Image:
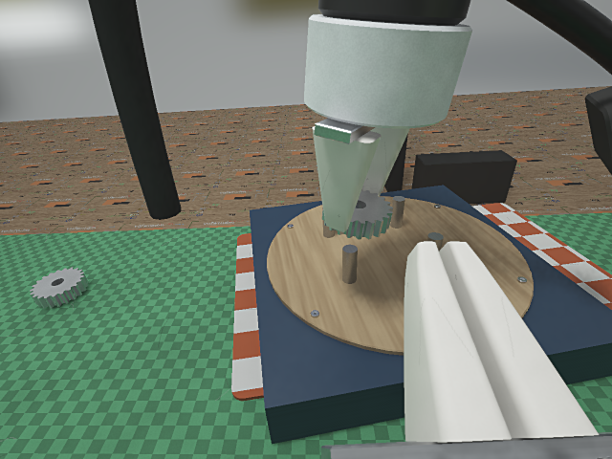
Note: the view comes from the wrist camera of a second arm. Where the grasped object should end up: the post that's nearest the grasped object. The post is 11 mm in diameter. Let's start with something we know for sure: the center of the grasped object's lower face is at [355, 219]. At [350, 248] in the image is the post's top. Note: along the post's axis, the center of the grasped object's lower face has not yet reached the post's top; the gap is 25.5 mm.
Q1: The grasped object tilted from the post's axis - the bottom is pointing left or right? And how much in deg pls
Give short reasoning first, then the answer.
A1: Bottom at [355, 219]
10 mm back along its center line: [357, 207]
If it were straight, that would be at [355, 206]
The difference has a component of 1.8 px right
At about 1.51 px/mm, that's 1.8 / 1.51 = 1.2 mm
Its rear end leans asin(1.2 / 10) = 7° that way, so its bottom points left
So: 7° left
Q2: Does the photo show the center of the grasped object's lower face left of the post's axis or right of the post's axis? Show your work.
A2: Bottom at [355, 219], post at [350, 248]
Gap along the axis ≈ 25.5 mm
Pushed straight on, it lands at [354, 249]
Its miss has a component of 4.2 px right
Scale that way ≈ 1.38 px/mm
Offset = 4.2 / 1.38 = 3.0 mm
So: Right
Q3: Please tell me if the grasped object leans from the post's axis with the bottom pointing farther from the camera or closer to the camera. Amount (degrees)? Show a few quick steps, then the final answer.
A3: If it were straight, the grasped object would be seen about 60° from end-on
It's seen about 58° from end-on
Its rear end leans 60 - 58 = 2° closer to the camera, so its bottom points farther from the camera
So: 2° farther
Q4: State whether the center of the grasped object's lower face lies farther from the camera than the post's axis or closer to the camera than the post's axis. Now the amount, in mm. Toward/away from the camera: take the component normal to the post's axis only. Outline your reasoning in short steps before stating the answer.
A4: Bottom at [355, 219], post at [350, 248]
Gap along the axis ≈ 25.5 mm
Pushed straight on, it lands at [354, 249]
Its miss has a component of 1.2 px closer to the camera
Scale that way ≈ 0.78 px/mm
Offset = 1.2 / 0.78 = 1.5 mm
So: 1.5 mm closer
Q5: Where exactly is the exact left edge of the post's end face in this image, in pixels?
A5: [342, 248]
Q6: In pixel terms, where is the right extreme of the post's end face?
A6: [357, 248]
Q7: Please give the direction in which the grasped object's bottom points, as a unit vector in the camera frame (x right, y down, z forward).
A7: [-0.05, 0.82, 0.57]
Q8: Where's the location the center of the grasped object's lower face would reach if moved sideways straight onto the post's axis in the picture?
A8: [350, 218]
